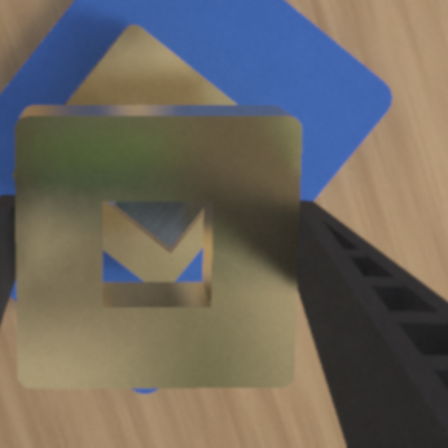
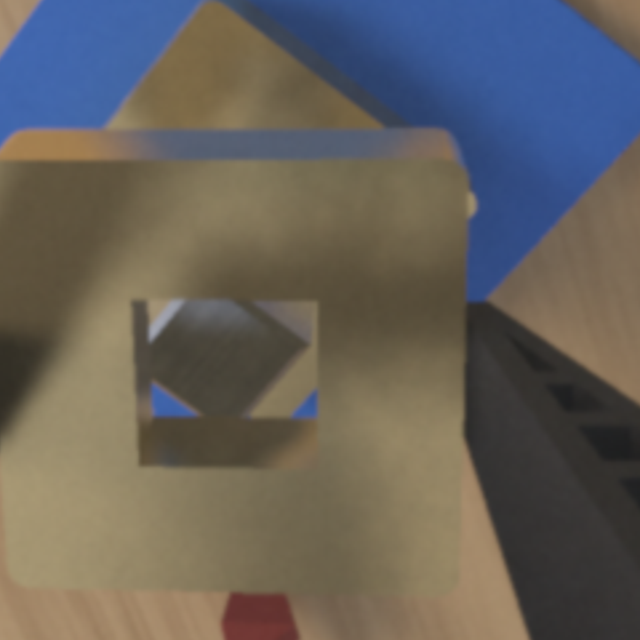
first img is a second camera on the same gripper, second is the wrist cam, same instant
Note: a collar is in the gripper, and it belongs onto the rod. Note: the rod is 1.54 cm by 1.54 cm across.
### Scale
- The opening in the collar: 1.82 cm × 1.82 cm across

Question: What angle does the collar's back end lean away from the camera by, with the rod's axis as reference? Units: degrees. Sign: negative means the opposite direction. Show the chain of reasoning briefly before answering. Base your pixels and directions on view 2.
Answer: Leading end at [233, 339]
10 mm back along its center line: [226, 380]
If it were straight, that would be at [224, 384]
The difference has a component of 4.6 px toward the camera
At about 8.85 px/mm, that's 4.6 / 8.85 = 0.5 mm
Its back end leans asin(0.5 / 10) = 3° that way, so its leading end points away from the camera
=> -3
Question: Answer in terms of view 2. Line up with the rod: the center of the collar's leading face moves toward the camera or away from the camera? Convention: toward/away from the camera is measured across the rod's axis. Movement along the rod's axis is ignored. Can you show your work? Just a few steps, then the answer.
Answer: View 2: leading end at [233, 339], rod at [214, 357]
View 1: leading end at [152, 233], rod at [165, 198]
Let g be the gap along the axis, d the offset away from view 2's camera, and s the offset to the right in view 2
s ≈ 1.7 mm
In view 2 it looks -2.3 mm out along the axis: 0.47 g + 0.88 d - 0.01 s = -2.3
In view 1 it looks 4.7 mm out along the axis: 0.25 g - 0.78 d - 0.58 s = 4.7
Solving: g = 5.5 mm, d = -5.5 mm
=> Away
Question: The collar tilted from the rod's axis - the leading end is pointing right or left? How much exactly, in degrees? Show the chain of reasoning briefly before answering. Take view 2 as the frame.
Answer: Leading end at [233, 339]
10 mm back along its center line: [226, 380]
If it were straight, that would be at [224, 384]
The difference has a component of 0.9 px right
At about 9.97 px/mm, that's 0.9 / 9.97 = 0.1 mm
Its back end leans asin(0.1 / 10) = 1° that way, so its leading end points left
=> 1 degree left
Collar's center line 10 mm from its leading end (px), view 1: [156, 252]
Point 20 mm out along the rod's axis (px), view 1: [178, 226]
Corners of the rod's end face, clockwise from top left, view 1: [159, 148], [216, 192], [170, 248], [114, 204]
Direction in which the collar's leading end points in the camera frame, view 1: [-0.01, -0.13, 0.99]
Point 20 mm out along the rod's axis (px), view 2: [193, 451]
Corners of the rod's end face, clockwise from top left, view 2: [202, 279], [298, 350], [226, 431], [131, 364]
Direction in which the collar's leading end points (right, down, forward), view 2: [0.07, -0.27, 0.96]
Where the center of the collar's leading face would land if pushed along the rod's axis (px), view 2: [238, 316]
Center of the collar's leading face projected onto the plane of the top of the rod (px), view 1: [150, 225]
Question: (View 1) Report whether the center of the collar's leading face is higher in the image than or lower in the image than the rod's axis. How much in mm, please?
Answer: 5.1 mm lower
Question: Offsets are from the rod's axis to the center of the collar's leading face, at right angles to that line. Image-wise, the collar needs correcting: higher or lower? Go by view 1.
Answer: Higher
